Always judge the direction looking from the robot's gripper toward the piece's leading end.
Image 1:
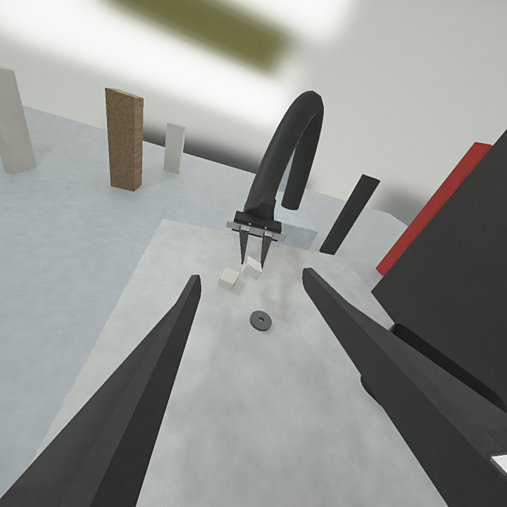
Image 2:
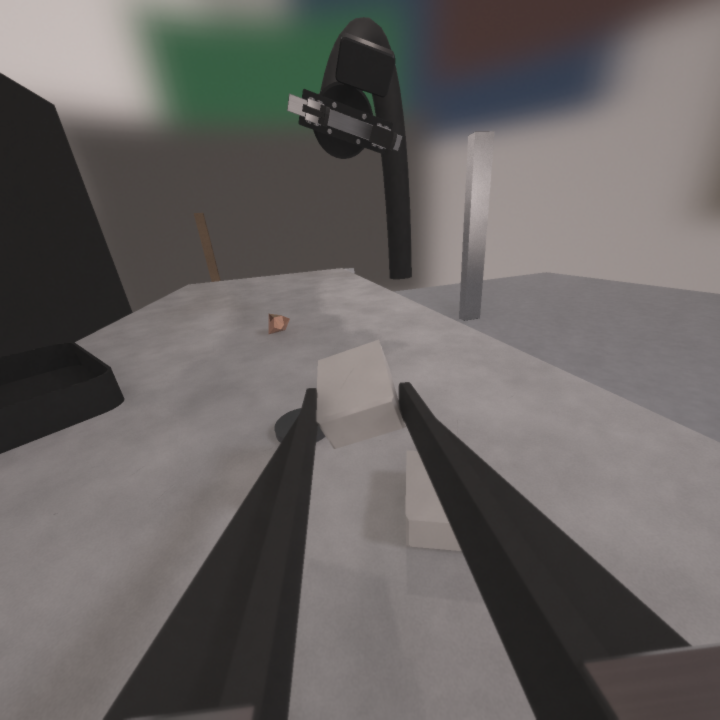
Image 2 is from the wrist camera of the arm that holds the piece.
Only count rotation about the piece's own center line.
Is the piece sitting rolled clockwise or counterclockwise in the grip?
counterclockwise

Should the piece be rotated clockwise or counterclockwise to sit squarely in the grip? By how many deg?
clockwise, 18.9°

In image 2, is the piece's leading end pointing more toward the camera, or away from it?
away

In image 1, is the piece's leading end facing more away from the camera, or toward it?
toward
